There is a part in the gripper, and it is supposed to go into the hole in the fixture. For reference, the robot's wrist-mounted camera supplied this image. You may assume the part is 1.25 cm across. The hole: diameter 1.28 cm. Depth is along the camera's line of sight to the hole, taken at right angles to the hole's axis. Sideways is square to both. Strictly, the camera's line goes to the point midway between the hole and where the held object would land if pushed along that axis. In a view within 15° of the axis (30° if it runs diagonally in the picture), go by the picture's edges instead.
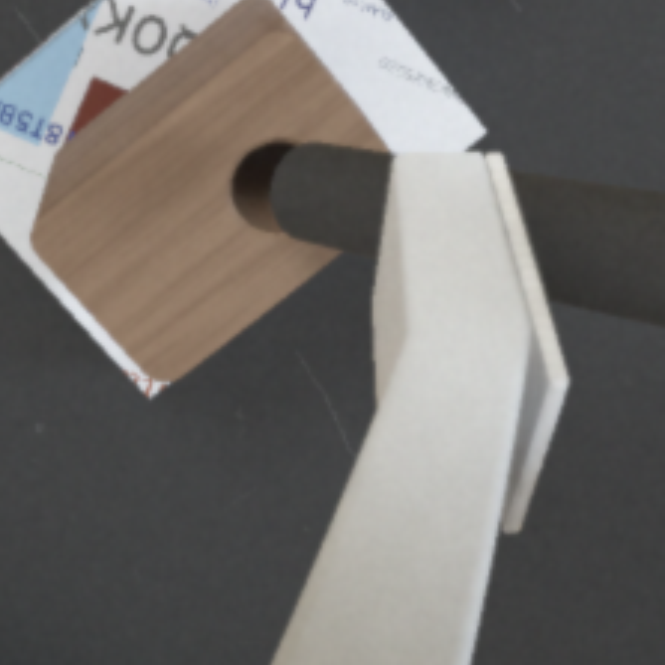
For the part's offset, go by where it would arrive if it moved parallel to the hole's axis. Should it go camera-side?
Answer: No.
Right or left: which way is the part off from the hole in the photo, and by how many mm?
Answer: Right, 3.7 mm
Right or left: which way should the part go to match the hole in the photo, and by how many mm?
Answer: Left, 3.7 mm
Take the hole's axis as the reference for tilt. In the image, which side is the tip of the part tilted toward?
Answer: Left
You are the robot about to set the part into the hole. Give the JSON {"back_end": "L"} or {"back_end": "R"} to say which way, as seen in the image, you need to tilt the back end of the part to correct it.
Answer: {"back_end": "L"}
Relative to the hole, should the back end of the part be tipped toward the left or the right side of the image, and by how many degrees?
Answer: Toward the left side, 32 degrees
